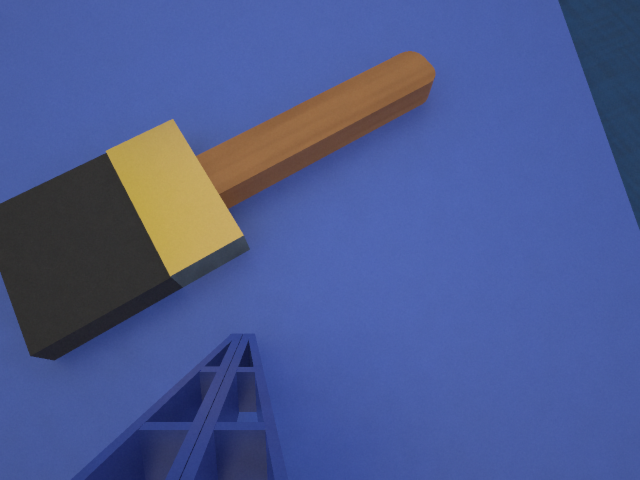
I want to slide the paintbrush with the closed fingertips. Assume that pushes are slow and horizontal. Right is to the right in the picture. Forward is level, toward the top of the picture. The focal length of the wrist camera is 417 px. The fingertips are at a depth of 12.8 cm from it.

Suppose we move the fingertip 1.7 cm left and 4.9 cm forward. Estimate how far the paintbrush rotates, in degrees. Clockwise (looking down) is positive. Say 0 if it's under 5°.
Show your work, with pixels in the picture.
The push goes from (244, 346) to (203, 203).
In the picture, it goes mostly up.
The center of mass is at (196, 190).
The push's line passes through the center of mass.
Pushing up, through the center of mass, slides it with almost no turn.
Answer: 0

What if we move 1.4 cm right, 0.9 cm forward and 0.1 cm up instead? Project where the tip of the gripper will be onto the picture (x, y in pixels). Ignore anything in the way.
(291, 317)

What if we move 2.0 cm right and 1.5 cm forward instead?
(310, 297)

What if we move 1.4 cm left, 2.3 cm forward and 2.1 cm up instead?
(186, 253)

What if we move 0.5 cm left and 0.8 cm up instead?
(220, 342)
